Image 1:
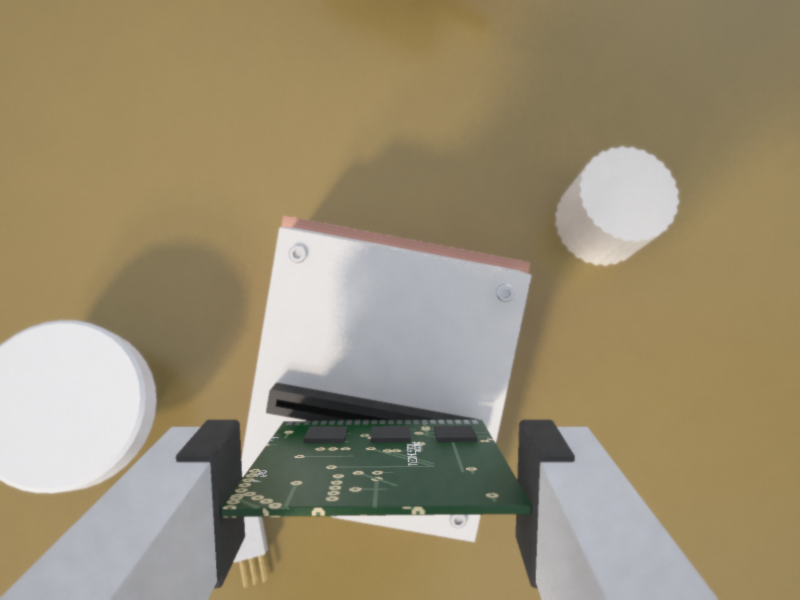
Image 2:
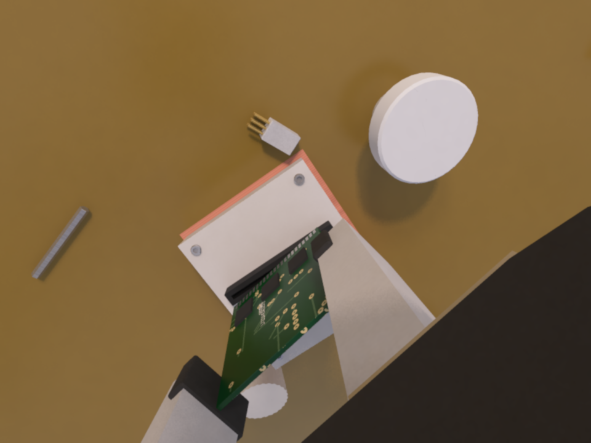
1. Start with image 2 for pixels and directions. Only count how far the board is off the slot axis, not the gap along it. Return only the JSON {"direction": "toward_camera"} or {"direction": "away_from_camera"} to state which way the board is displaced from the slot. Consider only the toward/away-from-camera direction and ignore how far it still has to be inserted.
{"direction": "away_from_camera"}
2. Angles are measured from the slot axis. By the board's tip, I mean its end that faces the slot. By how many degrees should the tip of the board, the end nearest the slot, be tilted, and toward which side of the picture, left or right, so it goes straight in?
2.3° to the right
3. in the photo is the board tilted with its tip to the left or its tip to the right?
left
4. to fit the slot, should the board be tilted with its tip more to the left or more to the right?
right
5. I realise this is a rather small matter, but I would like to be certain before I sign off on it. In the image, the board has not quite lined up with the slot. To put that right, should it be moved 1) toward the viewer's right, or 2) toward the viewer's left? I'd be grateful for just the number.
1
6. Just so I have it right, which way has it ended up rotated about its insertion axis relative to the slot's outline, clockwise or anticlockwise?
Anticlockwise
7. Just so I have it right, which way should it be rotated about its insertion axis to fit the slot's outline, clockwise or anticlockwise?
Clockwise
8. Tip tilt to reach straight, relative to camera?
3.1° away from the camera.
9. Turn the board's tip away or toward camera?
away
